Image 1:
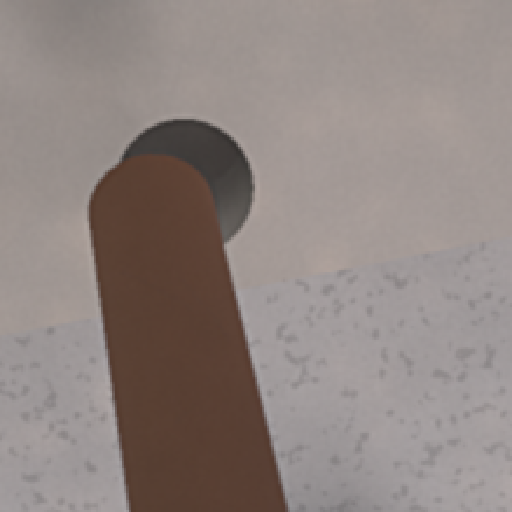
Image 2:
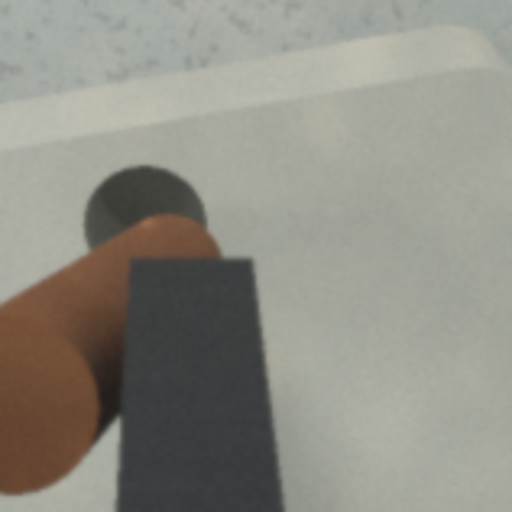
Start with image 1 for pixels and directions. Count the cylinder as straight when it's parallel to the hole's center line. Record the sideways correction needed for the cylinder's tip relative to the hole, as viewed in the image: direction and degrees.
Right, 6.4°

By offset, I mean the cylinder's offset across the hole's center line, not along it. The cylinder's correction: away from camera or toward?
Away from the camera.

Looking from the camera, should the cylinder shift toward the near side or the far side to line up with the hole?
Far side

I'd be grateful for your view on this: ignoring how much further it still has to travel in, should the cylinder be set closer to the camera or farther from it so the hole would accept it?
farther

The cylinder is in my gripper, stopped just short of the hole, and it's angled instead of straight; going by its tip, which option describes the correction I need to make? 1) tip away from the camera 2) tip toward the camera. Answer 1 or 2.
1

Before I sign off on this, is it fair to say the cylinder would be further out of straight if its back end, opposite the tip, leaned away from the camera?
Yes

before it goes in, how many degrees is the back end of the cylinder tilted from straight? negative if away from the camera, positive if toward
-10.5°

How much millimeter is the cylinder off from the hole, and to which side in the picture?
3.9 mm to the left
